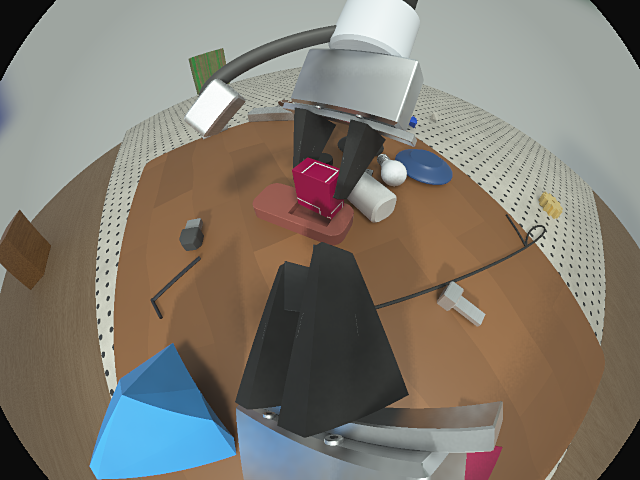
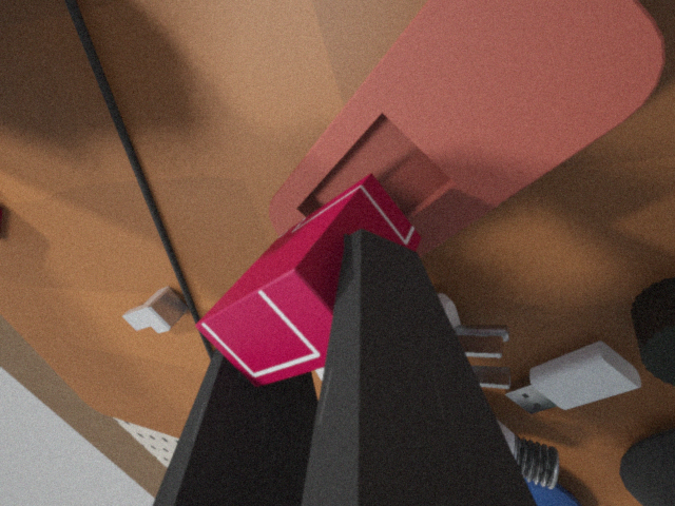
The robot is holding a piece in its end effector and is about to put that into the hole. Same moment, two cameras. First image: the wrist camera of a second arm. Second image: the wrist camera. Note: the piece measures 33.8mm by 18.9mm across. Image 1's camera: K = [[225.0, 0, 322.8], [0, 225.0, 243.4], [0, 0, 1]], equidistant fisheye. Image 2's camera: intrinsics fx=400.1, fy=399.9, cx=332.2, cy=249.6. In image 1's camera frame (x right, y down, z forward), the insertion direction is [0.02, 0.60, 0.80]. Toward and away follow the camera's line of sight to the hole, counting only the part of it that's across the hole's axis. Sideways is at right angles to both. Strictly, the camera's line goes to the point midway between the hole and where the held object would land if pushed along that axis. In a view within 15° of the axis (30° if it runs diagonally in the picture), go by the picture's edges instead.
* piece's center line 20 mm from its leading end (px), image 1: (319,186)
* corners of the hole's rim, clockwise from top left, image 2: (382,112), (456,184), (356,261), (296,208)
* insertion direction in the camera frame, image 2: [0.37, -0.59, 0.72]

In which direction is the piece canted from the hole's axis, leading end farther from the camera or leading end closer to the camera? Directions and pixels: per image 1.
farther

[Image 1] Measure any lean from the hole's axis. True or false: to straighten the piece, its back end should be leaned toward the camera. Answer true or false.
false
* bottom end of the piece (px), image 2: (345,235)
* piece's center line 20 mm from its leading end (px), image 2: (310,283)
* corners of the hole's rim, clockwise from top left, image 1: (301,196), (338,209), (326,227), (287,213)

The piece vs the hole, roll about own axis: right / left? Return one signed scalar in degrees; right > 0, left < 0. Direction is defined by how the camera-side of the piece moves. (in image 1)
-9

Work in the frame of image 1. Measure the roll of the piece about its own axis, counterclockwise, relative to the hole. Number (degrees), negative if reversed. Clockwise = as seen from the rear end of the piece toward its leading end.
-9

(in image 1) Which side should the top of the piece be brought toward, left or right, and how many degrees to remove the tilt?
Right, 2°
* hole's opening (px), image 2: (367,197)
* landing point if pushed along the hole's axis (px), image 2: (356,217)

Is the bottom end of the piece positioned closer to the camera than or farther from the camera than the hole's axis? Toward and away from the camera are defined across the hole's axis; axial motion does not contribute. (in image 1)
closer

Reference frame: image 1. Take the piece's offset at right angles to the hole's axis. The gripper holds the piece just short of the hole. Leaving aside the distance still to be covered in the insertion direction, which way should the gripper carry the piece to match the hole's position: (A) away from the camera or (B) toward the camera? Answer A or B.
A
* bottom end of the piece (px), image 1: (320,204)
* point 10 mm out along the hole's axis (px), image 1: (312,202)
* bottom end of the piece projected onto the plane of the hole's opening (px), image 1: (321,211)
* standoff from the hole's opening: 9 mm
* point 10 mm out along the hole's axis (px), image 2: (354,218)
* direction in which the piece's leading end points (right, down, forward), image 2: [0.40, -0.55, 0.74]
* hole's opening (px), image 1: (313,210)

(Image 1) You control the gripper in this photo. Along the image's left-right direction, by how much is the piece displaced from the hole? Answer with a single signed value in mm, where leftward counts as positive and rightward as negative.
-7 mm

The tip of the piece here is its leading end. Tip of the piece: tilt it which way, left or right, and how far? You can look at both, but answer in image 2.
2° to the left

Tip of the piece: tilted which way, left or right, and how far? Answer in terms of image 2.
2° to the right
